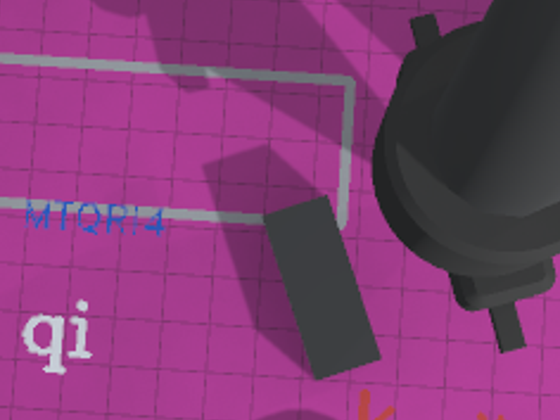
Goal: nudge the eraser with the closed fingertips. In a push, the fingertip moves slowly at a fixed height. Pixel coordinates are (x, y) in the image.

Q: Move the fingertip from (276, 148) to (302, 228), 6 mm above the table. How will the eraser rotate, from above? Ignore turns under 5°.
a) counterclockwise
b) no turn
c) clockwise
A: b
